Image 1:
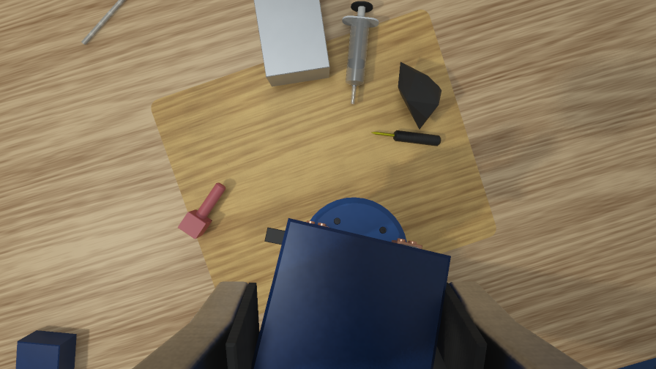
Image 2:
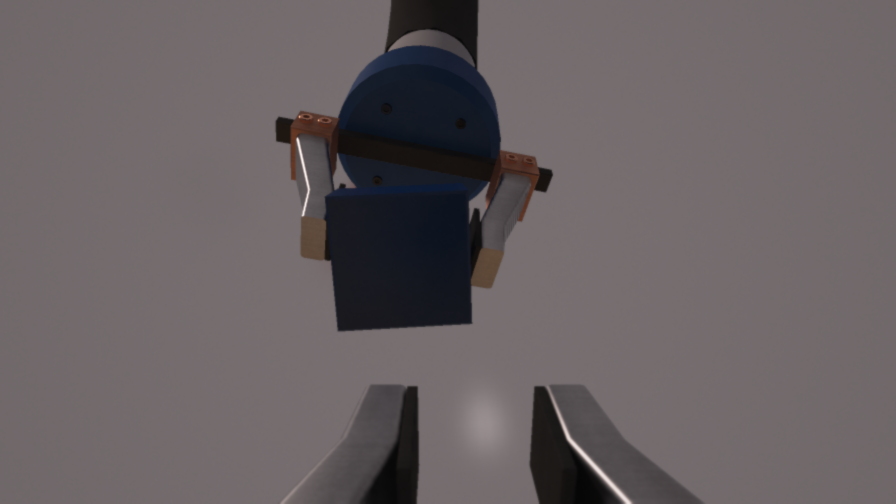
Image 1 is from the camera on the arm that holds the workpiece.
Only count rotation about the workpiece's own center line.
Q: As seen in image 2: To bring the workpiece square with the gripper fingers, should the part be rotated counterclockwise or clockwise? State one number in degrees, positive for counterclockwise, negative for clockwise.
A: -13
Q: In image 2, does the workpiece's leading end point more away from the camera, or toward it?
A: toward
